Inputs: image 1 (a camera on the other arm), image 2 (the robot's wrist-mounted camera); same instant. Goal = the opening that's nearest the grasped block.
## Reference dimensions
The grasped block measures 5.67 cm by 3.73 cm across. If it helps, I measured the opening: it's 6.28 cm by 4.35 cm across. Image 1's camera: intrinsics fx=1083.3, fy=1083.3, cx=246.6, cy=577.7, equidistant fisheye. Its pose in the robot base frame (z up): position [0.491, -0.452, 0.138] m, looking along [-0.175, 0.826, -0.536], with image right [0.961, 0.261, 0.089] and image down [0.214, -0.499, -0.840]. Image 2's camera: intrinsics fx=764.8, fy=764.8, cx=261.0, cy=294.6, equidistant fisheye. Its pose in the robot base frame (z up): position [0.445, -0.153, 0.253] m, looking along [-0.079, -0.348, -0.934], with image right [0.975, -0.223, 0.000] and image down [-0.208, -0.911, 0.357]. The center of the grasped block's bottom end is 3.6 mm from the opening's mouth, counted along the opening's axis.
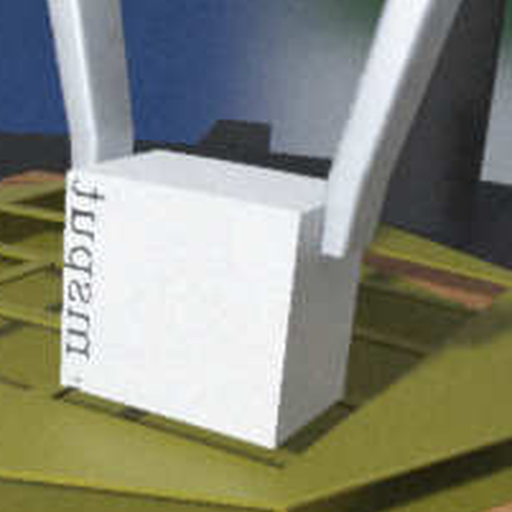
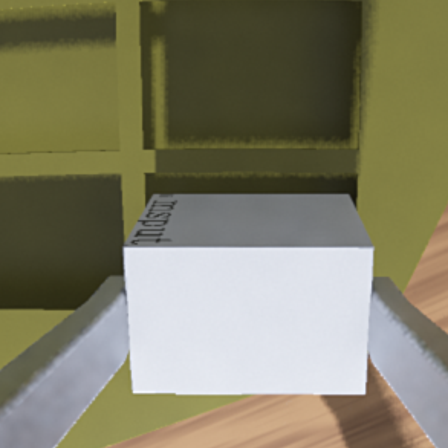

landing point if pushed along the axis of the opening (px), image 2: [251, 251]
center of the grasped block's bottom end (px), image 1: [203, 390]
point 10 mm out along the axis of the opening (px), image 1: [210, 362]
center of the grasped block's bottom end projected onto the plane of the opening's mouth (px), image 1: [202, 404]
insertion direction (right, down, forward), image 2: [0.00, -0.36, 0.93]
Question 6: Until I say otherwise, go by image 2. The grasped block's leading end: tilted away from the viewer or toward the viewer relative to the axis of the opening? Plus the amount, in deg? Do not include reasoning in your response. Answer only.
0°
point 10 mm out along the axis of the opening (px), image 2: [250, 253]
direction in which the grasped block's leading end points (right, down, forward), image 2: [0.00, -0.35, 0.94]
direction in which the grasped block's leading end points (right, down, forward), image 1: [-0.09, 0.84, 0.53]
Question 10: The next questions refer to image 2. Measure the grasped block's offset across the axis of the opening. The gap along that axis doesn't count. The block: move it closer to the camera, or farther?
Closer
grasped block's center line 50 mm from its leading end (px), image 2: [248, 319]
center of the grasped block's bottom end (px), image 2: [251, 255]
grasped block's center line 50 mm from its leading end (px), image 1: [220, 186]
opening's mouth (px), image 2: [251, 243]
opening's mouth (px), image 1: [207, 401]
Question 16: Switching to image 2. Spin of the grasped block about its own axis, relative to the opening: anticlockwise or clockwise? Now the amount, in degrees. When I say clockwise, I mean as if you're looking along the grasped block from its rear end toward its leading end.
0°
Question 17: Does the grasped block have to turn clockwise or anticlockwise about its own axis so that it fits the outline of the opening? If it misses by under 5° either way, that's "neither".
neither
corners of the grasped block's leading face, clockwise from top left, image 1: [61, 385], [146, 343], [342, 397], [273, 449]
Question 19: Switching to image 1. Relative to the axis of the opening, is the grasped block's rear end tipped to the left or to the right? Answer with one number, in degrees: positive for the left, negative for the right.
0
